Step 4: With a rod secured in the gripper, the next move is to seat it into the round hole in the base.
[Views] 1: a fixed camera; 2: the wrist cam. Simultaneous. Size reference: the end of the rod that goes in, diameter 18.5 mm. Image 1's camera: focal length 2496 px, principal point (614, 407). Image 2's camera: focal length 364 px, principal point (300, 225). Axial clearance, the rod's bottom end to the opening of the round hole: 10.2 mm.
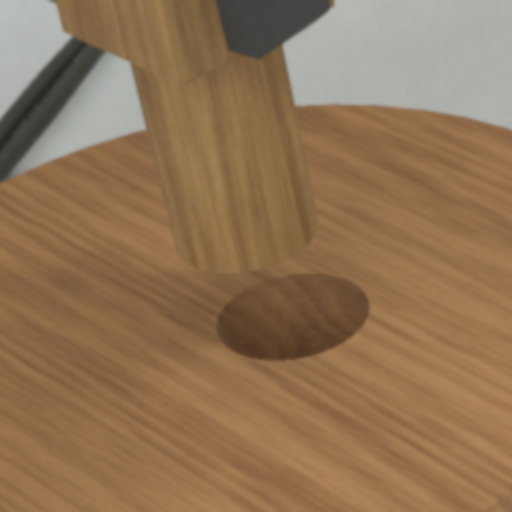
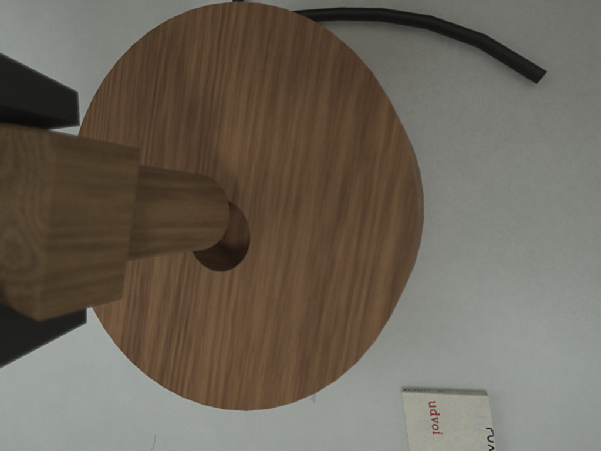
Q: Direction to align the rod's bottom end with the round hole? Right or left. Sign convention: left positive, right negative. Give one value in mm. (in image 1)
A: -3.6
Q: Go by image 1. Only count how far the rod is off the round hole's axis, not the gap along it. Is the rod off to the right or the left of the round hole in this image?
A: The left
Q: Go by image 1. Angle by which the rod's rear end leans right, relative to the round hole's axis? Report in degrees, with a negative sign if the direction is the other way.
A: -1
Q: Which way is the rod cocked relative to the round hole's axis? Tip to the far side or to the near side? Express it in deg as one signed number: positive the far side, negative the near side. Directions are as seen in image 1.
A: 0
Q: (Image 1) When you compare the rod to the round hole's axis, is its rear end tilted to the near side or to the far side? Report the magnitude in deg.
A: 0°
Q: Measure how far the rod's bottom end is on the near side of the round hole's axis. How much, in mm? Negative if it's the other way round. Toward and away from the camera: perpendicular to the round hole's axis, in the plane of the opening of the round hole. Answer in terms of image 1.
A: -5.4
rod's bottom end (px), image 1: (247, 233)
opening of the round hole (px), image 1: (293, 315)
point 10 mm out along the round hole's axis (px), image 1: (280, 250)
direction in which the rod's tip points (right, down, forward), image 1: [0.10, 0.80, 0.59]
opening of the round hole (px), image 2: (218, 235)
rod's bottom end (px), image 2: (197, 212)
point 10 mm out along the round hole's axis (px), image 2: (194, 238)
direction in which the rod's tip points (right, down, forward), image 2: [0.38, -0.03, 0.93]
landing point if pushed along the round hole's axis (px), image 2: (221, 211)
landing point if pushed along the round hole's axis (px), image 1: (260, 299)
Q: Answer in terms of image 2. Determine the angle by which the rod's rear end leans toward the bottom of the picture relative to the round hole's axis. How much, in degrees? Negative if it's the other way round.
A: -1
